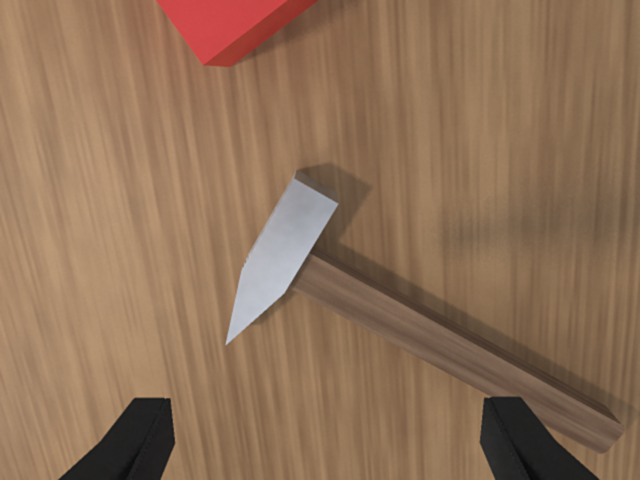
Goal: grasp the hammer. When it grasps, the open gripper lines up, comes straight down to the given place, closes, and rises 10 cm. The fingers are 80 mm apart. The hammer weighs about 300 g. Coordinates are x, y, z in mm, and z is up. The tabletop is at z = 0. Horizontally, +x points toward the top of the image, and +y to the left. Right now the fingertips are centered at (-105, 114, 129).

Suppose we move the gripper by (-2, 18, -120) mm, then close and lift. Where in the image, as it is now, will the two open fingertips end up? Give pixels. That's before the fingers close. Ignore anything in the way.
(205, 266) and (372, 265)

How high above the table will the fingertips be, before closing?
9 mm

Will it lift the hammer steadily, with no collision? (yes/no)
yes

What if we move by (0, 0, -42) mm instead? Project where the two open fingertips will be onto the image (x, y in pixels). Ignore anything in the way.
(207, 342) and (446, 341)

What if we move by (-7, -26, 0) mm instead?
(274, 444) and (579, 443)
